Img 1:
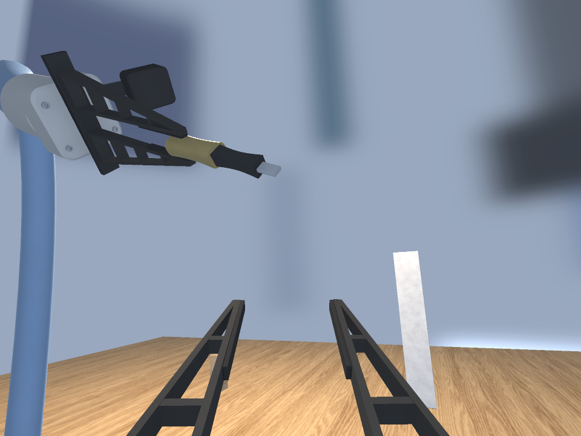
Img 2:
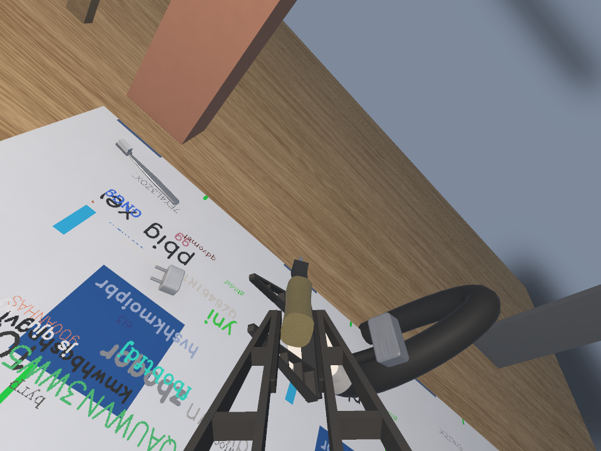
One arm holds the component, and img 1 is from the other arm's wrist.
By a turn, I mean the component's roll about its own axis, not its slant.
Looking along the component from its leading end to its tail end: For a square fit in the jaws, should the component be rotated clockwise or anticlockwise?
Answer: Clockwise
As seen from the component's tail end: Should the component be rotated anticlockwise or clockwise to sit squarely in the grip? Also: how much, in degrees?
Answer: Anticlockwise, 15°
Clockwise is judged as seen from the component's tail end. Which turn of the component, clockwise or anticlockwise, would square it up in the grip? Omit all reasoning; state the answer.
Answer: Anticlockwise
